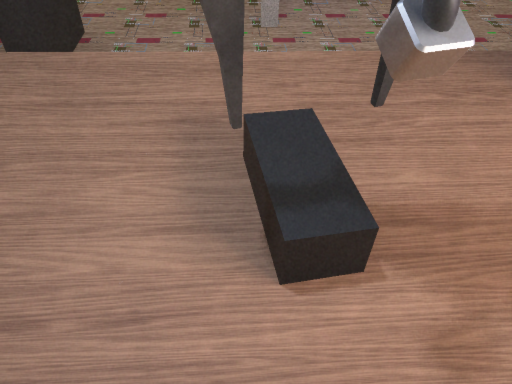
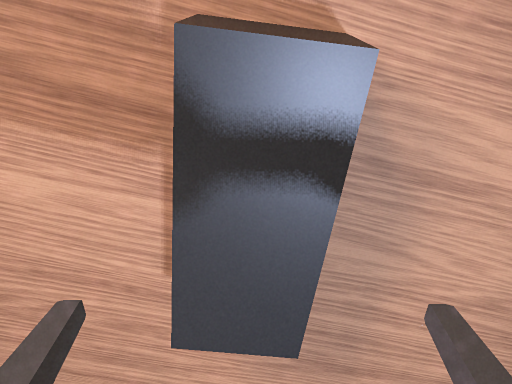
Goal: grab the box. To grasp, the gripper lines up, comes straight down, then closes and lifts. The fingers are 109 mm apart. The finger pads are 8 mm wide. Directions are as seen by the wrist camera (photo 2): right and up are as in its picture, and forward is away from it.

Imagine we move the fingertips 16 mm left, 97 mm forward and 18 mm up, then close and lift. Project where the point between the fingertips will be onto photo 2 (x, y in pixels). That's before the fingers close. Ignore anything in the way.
[228, 225]

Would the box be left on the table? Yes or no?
No
